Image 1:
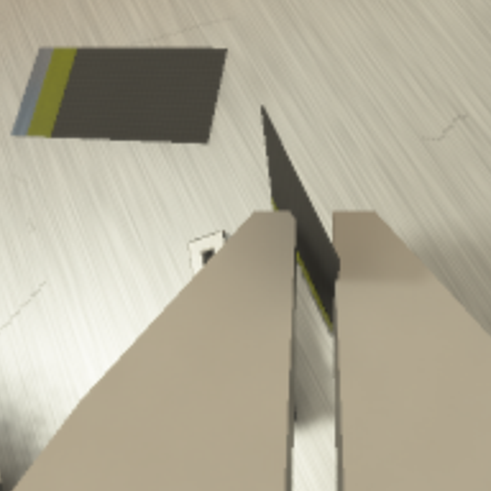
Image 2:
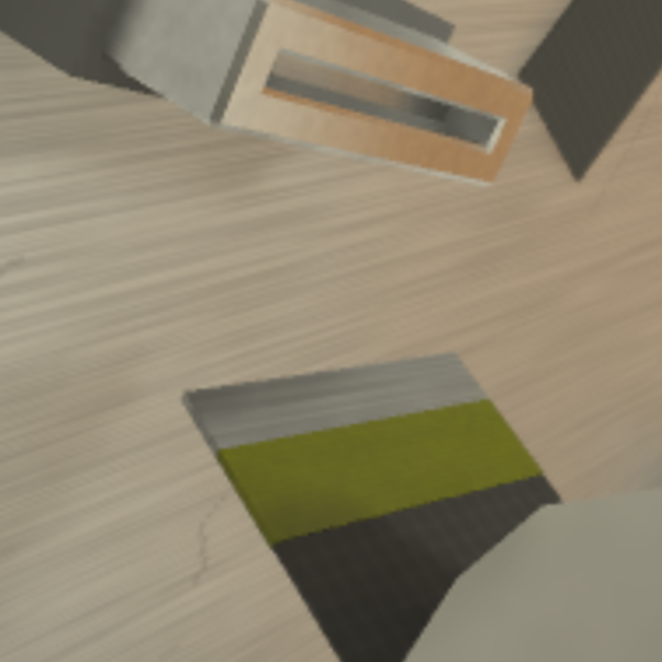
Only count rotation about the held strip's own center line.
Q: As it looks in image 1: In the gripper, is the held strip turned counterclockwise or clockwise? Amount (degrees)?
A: counterclockwise, 27 deg

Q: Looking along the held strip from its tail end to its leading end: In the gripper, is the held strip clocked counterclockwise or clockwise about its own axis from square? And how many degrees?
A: counterclockwise, 27 deg

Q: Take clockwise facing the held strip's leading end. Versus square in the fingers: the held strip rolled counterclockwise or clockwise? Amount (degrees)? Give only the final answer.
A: clockwise, 27 deg

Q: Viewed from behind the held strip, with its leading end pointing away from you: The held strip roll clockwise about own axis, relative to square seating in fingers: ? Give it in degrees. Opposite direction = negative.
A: -27

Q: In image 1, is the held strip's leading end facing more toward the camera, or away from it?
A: away

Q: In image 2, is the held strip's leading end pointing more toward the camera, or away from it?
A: away
